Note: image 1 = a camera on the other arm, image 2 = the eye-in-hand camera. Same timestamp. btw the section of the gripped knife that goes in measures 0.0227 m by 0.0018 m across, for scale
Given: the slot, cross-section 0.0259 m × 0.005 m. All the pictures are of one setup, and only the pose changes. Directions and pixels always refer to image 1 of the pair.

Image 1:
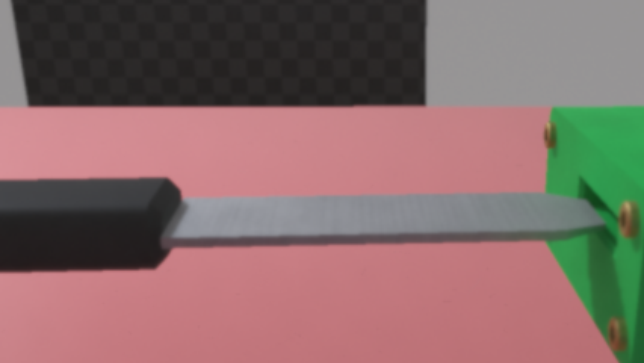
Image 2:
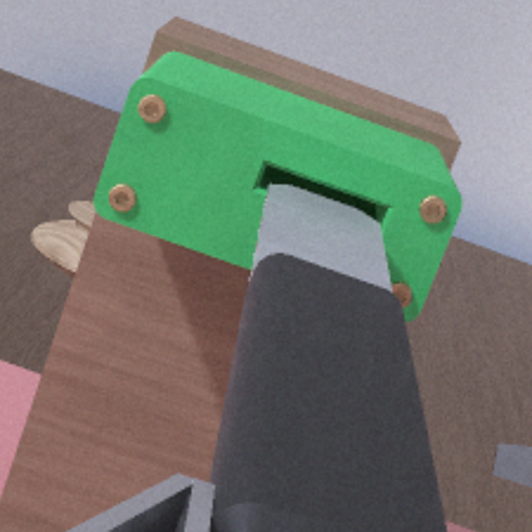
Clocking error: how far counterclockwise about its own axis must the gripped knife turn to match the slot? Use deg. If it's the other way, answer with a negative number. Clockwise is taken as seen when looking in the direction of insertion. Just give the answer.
0
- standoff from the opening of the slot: 0.1 mm

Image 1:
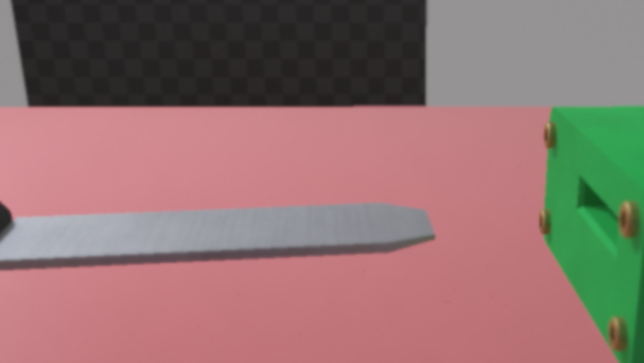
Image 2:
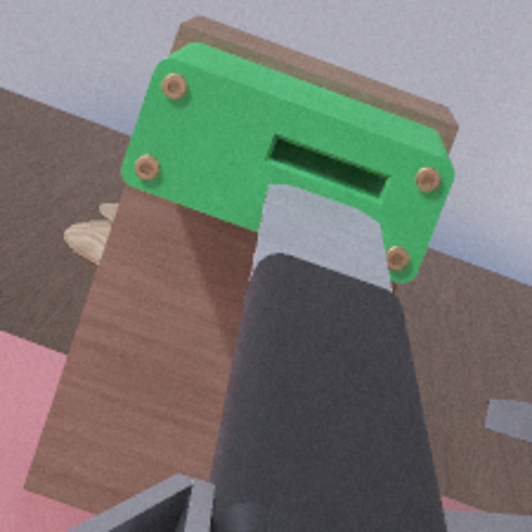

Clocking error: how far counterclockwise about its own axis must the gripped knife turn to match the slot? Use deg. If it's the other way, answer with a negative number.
0
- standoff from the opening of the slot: 29.1 mm

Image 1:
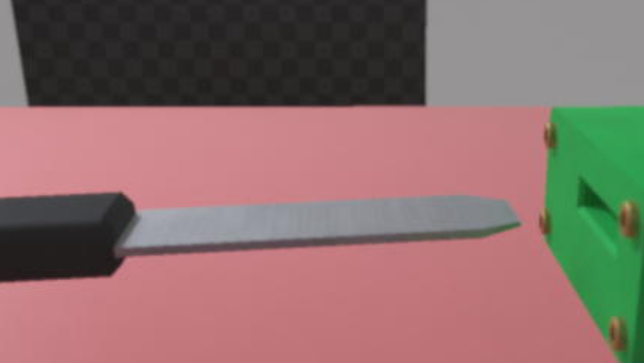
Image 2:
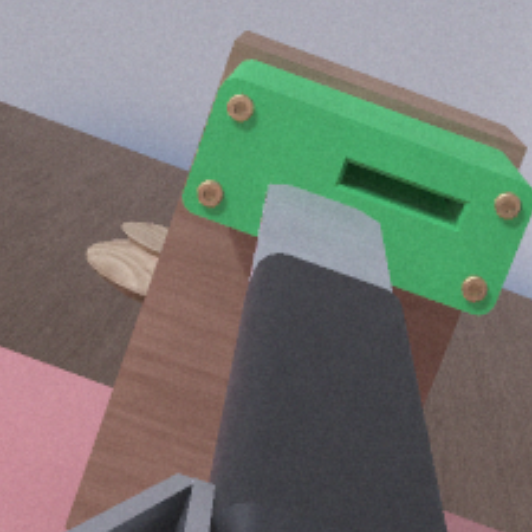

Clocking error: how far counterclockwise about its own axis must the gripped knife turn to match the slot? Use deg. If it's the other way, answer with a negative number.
0
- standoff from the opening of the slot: 11.7 mm

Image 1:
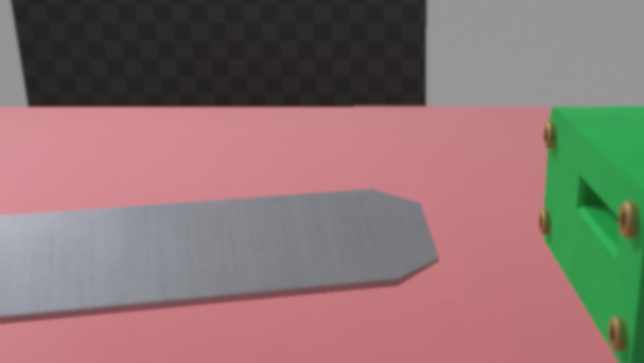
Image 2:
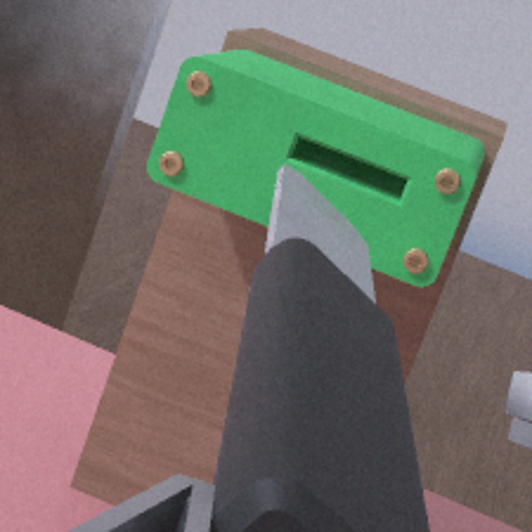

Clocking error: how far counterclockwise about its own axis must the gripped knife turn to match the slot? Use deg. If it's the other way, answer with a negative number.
25
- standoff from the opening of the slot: 29.2 mm

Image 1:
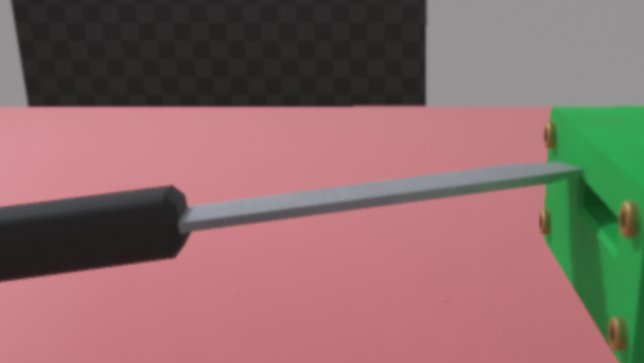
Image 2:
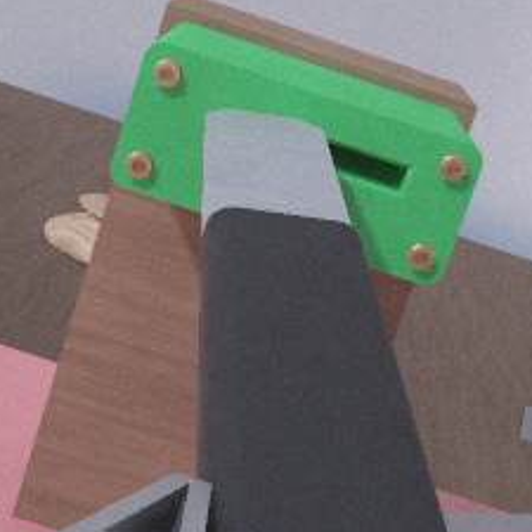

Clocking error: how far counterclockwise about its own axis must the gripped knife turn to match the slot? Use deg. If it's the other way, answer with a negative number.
-9
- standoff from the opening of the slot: 0.8 mm
